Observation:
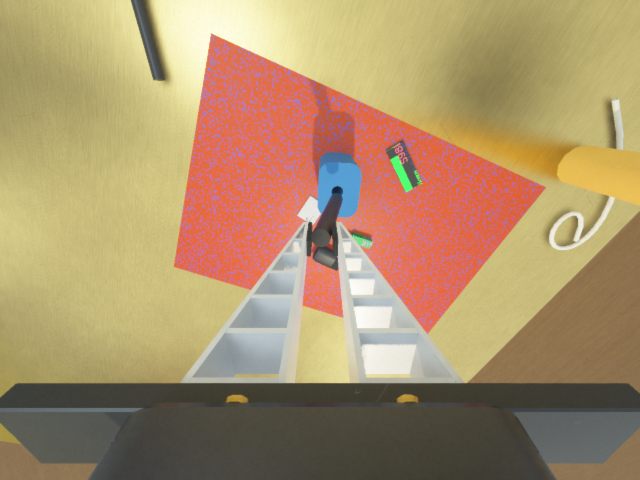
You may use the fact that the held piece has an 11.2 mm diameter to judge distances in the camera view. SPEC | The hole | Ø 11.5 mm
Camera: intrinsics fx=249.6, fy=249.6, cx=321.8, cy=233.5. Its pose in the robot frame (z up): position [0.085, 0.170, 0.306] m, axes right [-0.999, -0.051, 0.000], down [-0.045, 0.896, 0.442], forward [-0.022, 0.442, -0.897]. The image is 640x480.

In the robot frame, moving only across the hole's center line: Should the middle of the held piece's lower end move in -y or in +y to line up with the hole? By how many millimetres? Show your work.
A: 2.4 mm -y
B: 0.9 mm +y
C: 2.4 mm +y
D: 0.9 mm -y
Move right ≈ 2.0 mm, along [-0.97, -0.24, 0.00]
Move away from the camera ≈ 3.0 mm, along [-0.24, 0.97, 0.00]
y: 2.0 × -0.24 + 3.0 × 0.97 = 2.4 mm
=> C
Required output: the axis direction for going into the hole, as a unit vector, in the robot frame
[0.00, 0.00, -1.00]
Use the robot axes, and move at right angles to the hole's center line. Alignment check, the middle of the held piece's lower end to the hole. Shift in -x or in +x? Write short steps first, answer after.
Move right ≈ 2.0 mm, along [-0.97, -0.24, 0.00]
Move away from the camera ≈ 3.0 mm, along [-0.24, 0.97, 0.00]
x: 2.0 × -0.97 + 3.0 × -0.24 = -2.7 mm
=> -x
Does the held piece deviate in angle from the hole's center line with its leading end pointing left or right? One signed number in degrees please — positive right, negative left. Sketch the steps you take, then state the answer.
Leading end at (336, 199)
50 mm back along its center line: (328, 218)
If it were straight, that would be at (340, 222)
The difference has a component of 10.4 px left
At about 1.44 px/mm, that's 10.4 / 1.44 = 7.2 mm
Its rear end leans asin(7.2 / 50) = 8° that way, so its leading end points right
=> 8
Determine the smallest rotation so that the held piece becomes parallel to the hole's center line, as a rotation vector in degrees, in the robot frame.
[-3, -9, 0]
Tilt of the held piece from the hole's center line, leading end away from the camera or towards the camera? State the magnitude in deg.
away, 5°
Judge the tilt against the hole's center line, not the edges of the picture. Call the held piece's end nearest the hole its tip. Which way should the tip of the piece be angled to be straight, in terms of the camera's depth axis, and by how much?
Toward the camera, 5°
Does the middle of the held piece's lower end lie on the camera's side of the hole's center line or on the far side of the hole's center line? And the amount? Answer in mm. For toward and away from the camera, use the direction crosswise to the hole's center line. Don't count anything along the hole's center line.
camera's side, 3.0 mm
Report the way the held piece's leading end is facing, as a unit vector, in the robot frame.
[-0.16, 0.05, -0.99]
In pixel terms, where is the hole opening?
(337, 191)
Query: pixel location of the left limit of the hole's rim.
(331, 192)
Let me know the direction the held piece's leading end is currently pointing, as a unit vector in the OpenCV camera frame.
[0.16, -0.39, 0.91]
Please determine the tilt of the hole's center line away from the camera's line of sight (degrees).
17°
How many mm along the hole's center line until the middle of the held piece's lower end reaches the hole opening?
Unclear from this far: about 16 to 42 mm. A closer look would settle it.
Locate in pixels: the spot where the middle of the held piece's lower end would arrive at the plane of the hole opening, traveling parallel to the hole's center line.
(334, 189)
